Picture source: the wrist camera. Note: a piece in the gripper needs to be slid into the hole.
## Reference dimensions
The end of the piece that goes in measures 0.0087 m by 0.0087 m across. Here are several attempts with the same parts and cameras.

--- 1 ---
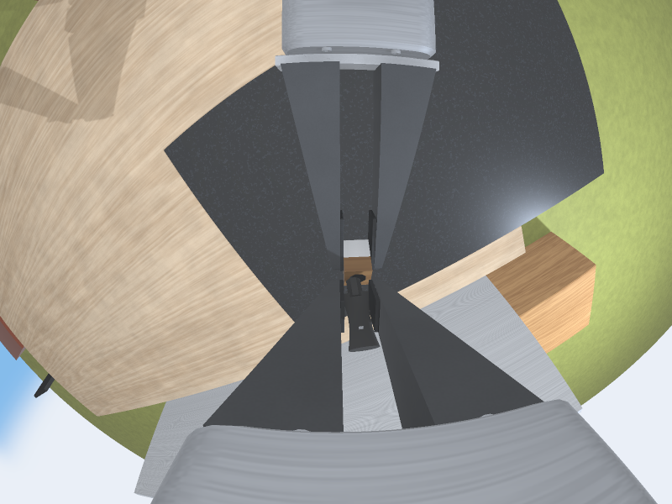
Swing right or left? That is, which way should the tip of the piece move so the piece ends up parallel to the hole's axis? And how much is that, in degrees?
4 degrees right

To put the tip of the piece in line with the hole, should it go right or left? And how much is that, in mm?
3.0 mm right
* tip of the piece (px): [353, 281]
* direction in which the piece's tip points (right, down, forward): [-0.10, -0.77, 0.63]

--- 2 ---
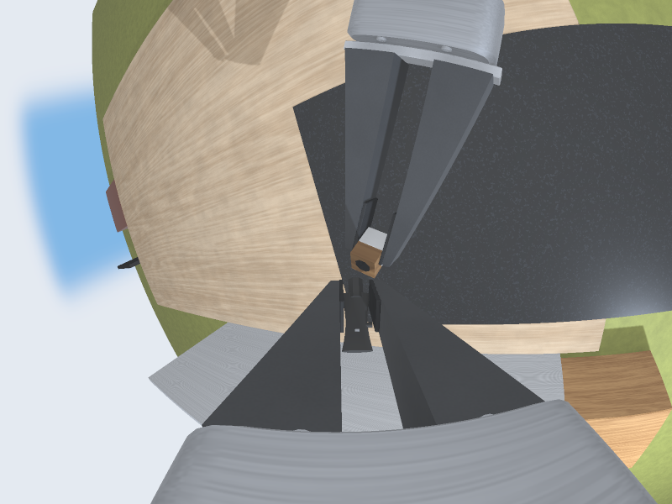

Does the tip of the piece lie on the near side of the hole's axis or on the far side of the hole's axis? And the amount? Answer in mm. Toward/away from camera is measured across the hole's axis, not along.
3.4 mm to the far side

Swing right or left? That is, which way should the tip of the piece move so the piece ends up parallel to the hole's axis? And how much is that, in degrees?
31 degrees right

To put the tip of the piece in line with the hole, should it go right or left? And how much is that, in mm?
1.1 mm left
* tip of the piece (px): [355, 280]
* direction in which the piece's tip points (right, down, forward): [0.00, -0.84, 0.55]

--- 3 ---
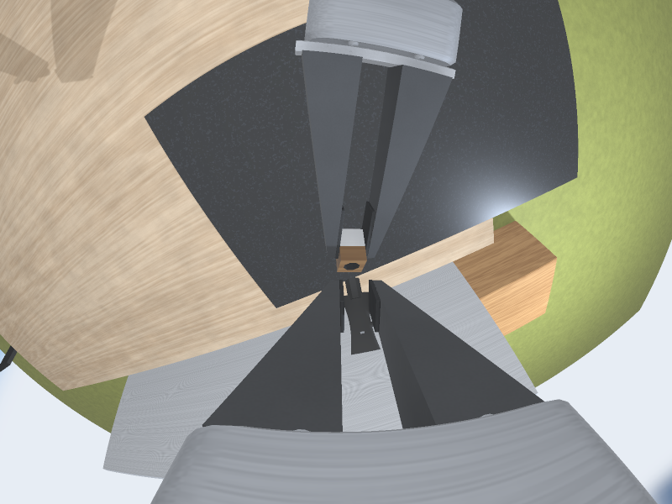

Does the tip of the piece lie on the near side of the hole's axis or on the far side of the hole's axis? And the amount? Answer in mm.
7.0 mm to the near side

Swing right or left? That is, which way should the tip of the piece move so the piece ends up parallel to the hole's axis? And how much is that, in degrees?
5 degrees right

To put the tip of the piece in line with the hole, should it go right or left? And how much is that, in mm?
0.6 mm right
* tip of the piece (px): [351, 279]
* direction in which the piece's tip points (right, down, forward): [-0.17, -0.91, 0.39]
